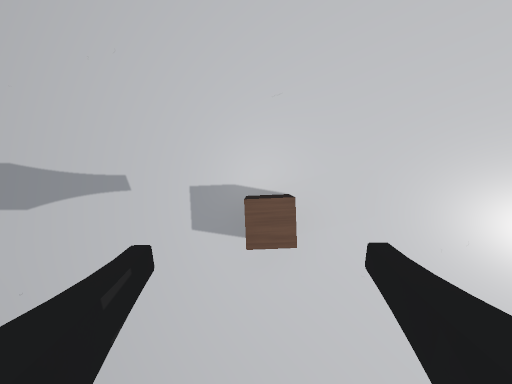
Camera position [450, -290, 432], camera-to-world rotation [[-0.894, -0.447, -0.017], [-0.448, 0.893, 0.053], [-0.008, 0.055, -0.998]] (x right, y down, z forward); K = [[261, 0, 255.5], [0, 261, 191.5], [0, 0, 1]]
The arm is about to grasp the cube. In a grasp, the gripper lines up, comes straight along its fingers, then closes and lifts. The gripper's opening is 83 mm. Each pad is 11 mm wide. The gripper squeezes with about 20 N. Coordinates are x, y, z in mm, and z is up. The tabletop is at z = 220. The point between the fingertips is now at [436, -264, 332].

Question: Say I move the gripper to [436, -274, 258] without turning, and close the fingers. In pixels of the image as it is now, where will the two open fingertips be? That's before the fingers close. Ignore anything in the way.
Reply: [203, 209] and [327, 207]

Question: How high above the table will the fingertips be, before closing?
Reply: 38 mm

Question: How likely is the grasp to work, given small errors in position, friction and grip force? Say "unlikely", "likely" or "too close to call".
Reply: too close to call

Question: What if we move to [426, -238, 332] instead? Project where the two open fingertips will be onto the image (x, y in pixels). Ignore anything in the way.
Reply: [147, 324] and [357, 322]

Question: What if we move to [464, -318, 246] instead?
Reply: [198, 134] and [316, 133]

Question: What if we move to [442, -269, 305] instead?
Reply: [168, 225] and [336, 223]
